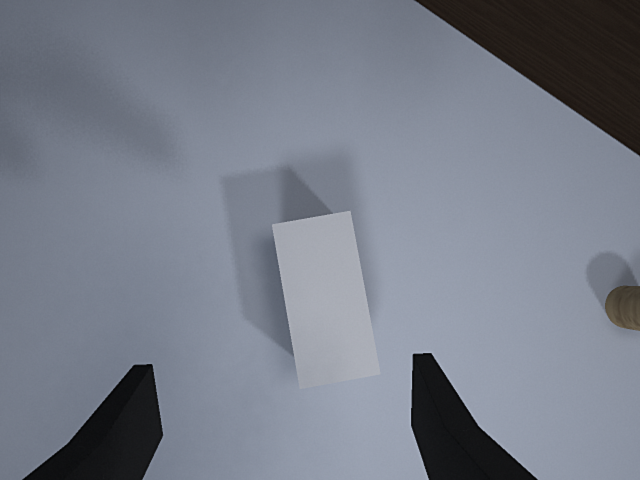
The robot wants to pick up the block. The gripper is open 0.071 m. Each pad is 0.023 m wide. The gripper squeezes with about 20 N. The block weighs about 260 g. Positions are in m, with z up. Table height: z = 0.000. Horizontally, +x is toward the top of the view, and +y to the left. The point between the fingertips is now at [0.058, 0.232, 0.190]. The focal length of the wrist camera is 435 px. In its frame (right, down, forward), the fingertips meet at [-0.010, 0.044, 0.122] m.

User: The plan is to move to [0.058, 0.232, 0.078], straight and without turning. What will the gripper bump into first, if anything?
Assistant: Nothing

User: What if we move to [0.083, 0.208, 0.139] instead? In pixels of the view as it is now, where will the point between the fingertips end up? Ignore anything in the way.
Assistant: [353, 297]
